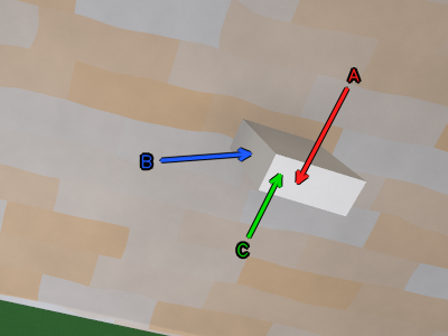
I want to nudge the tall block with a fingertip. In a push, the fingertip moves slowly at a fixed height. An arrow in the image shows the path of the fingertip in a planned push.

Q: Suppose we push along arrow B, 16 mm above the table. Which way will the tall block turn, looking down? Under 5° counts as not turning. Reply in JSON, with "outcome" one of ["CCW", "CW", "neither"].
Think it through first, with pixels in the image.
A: The push goes from [162, 160] to [249, 153].
In the image, it goes mostly right.
The center of mass is at [289, 163]. Projected to the push's height, it's at [278, 152].
The push's line passes through the center of mass.
Pushing right, through the center of mass, slides it with almost no turn.
Answer: {"outcome": "neither"}
